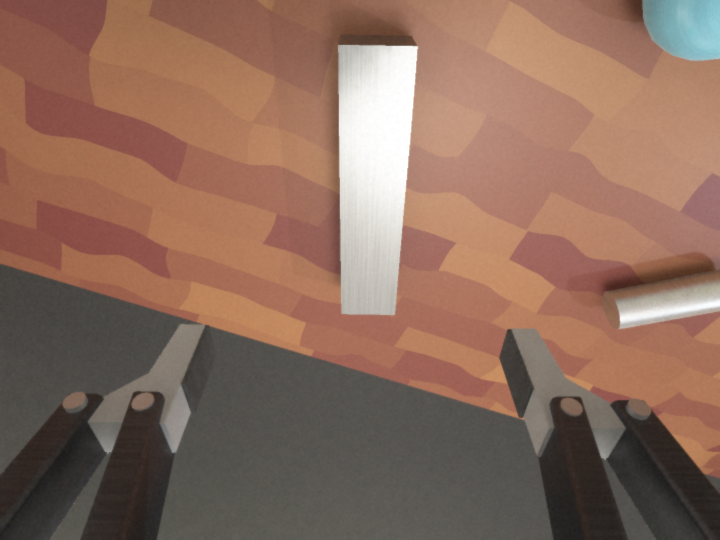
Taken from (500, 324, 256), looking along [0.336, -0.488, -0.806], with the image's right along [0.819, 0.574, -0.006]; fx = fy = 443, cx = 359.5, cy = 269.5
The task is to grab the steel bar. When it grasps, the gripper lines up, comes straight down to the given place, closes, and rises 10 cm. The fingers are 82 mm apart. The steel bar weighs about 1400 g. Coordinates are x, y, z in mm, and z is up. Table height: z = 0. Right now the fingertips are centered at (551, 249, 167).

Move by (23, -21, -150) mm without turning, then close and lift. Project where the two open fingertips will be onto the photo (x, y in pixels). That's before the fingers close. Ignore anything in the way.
(303, 195) and (440, 197)

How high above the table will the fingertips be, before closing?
17 mm

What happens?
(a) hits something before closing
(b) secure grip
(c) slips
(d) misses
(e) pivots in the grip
b
